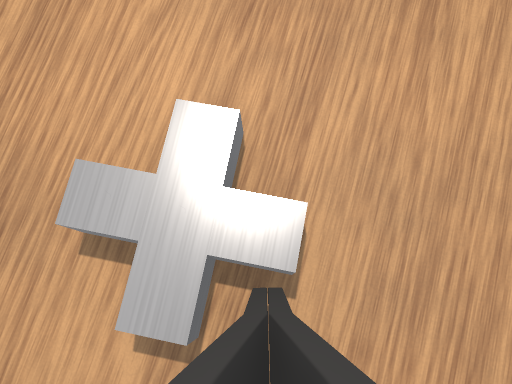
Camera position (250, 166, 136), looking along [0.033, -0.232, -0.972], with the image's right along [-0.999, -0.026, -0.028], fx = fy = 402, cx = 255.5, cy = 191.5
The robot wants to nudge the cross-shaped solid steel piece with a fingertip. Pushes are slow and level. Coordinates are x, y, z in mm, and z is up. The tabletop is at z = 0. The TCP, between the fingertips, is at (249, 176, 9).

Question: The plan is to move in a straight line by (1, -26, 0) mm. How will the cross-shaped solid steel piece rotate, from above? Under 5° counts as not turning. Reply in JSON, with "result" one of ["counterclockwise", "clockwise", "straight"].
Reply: {"result": "counterclockwise"}

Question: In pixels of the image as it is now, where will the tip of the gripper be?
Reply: (266, 236)
